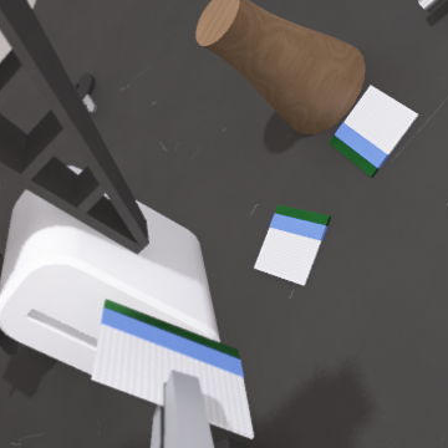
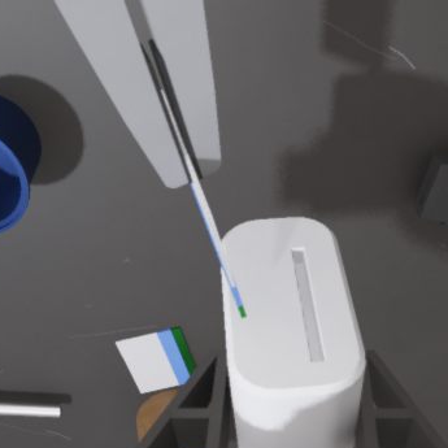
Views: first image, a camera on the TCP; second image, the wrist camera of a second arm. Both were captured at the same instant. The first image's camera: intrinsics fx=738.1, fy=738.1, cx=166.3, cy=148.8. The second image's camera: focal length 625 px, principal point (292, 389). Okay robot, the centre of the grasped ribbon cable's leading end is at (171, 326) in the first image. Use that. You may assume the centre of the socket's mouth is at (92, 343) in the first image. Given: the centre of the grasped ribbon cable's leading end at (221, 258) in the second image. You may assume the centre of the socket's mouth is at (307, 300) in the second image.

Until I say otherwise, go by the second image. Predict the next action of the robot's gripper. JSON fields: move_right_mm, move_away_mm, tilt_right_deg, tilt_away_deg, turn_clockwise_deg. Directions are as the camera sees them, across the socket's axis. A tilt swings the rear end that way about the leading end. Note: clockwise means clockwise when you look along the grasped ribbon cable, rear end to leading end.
{"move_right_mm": 16.5, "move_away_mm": -8.0, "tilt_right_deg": 7, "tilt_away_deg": 12, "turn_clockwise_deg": 12}
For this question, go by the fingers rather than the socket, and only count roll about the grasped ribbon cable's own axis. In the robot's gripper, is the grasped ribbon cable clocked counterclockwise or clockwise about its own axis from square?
Clockwise
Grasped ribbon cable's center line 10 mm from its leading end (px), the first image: (172, 352)
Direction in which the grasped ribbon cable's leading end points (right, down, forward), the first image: [0.00, -0.27, 0.96]
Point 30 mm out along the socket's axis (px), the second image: (311, 162)
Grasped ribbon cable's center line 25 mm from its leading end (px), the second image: (188, 162)
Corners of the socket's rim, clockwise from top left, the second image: (292, 249), (303, 248), (325, 360), (312, 361)
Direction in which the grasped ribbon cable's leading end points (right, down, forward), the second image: [0.11, 0.43, 0.90]
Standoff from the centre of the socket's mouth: 5 mm
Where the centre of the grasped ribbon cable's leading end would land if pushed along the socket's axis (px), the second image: (223, 275)
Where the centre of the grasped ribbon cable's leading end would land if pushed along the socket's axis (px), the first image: (169, 311)
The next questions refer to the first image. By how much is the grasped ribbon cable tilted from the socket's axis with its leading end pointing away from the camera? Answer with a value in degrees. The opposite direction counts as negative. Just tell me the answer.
13.2
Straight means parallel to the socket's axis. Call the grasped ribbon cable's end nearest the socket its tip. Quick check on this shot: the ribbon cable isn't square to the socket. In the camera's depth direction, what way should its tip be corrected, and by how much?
Toward the camera, 13.2°
